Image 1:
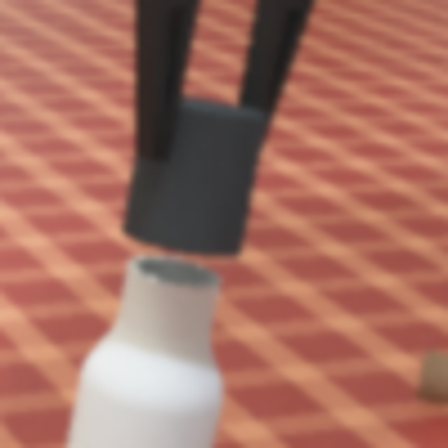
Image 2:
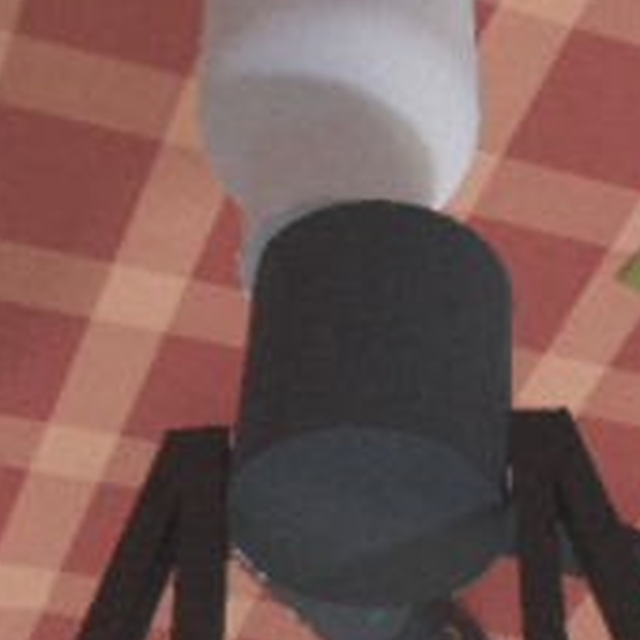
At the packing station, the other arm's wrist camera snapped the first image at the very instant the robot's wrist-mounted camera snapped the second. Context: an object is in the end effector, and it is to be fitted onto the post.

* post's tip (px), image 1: (175, 270)
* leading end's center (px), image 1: (181, 242)
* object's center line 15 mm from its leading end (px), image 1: (196, 157)
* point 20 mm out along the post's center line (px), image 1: (196, 161)
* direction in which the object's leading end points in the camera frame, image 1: [-0.15, 0.94, 0.32]
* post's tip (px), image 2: (337, 276)
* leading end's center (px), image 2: (383, 295)
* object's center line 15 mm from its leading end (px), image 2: (373, 431)
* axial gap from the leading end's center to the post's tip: 6.6 mm
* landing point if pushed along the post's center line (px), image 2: (383, 244)
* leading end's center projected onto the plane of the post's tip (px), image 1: (174, 278)
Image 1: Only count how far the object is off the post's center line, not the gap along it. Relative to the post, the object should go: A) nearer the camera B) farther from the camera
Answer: B
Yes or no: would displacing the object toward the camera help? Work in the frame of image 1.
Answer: No
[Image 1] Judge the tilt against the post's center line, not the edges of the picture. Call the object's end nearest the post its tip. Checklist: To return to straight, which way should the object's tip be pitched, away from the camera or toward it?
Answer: The tip should be pitched 5° away from the camera.
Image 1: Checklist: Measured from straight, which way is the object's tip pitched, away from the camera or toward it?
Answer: The tip is pitched 5° toward the camera.
